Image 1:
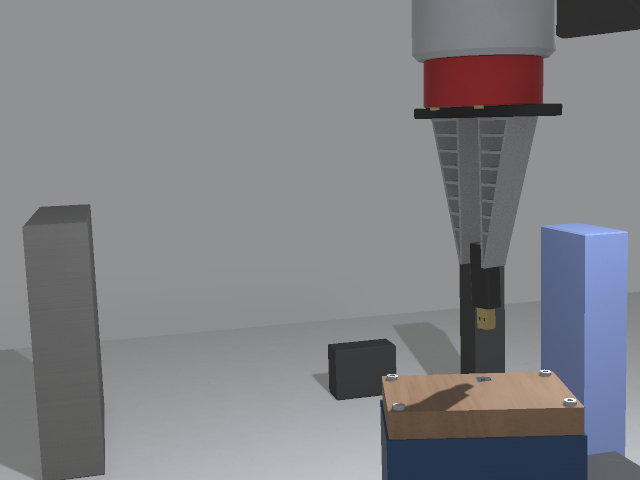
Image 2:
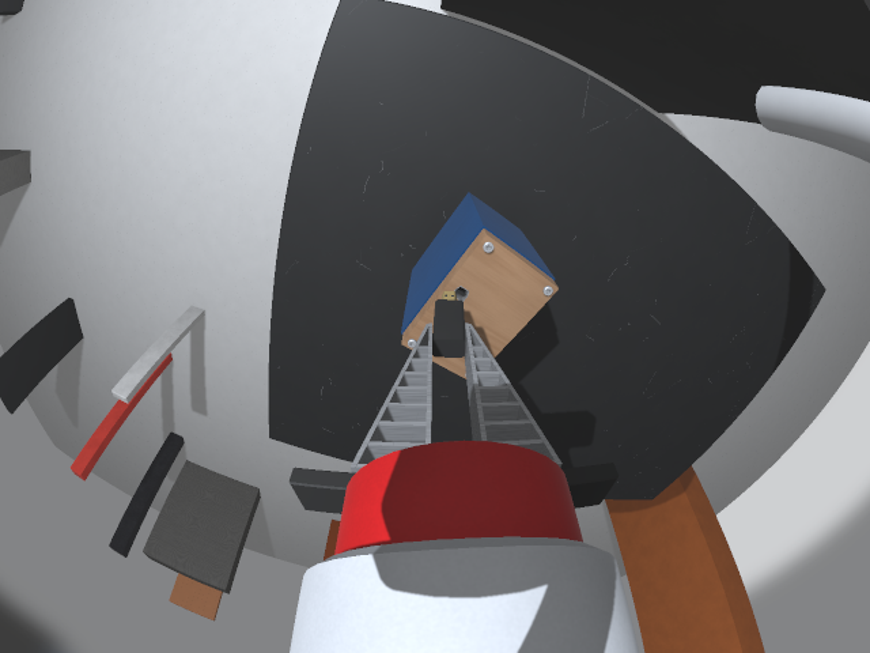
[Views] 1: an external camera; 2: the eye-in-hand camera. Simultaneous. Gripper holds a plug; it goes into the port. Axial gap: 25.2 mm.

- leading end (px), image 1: x=487, y=328
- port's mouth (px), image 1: x=483, y=379
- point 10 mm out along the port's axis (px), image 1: x=483, y=361
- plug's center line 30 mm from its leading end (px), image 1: x=485, y=274
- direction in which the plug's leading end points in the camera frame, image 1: [0.06, 0.99, 0.11]
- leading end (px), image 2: x=449, y=296
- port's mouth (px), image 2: x=460, y=293
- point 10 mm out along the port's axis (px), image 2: x=461, y=301
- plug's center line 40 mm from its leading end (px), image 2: x=448, y=338
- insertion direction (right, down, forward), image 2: [0.01, -0.54, 0.84]
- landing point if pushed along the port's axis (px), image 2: x=448, y=277
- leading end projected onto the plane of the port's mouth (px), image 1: x=487, y=372
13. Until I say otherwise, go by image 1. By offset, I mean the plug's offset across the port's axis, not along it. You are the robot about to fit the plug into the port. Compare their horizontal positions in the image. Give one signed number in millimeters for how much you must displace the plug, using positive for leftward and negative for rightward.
+2.2 mm
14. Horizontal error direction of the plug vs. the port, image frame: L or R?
R
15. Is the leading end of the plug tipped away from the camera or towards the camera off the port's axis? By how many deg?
towards, 1°
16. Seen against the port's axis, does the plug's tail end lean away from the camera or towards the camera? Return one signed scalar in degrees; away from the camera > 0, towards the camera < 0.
1
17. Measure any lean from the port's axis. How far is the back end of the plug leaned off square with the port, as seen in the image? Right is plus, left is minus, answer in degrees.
-2°
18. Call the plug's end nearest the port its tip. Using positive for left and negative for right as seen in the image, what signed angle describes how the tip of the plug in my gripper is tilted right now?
-2°
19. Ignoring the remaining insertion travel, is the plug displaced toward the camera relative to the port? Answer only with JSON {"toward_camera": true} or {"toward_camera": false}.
{"toward_camera": false}
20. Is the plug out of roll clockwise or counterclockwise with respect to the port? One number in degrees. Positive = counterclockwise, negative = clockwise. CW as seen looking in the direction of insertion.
34
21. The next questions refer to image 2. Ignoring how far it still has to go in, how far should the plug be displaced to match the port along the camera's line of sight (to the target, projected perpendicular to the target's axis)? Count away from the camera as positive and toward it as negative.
+11.7 mm
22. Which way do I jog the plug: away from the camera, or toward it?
away
